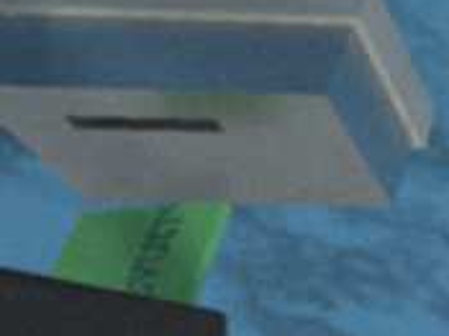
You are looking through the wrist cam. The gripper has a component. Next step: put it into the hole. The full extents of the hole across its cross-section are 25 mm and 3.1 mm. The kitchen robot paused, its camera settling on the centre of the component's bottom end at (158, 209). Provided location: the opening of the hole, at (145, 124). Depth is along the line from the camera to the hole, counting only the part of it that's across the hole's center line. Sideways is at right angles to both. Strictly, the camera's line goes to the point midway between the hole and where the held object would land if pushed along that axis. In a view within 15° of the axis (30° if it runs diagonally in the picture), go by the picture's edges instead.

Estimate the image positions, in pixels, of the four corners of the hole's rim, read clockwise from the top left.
(62, 115), (214, 119), (225, 132), (75, 128)
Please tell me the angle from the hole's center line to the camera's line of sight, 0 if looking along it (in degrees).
55
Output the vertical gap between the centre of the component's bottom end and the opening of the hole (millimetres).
12.4
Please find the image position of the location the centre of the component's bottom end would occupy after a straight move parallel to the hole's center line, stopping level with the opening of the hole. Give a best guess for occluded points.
(185, 157)
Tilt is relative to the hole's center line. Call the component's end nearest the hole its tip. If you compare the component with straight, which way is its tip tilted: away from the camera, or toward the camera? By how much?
Away from the camera, 4 degrees
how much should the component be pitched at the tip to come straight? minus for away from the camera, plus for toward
+4°
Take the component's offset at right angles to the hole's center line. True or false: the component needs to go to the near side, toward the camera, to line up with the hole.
True
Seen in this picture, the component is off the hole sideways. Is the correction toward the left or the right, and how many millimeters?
Toward the left, 7.0 mm
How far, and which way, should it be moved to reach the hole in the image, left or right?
7.0 mm left
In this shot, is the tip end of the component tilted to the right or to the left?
It's tilted to the left.
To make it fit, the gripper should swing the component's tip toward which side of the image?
Right
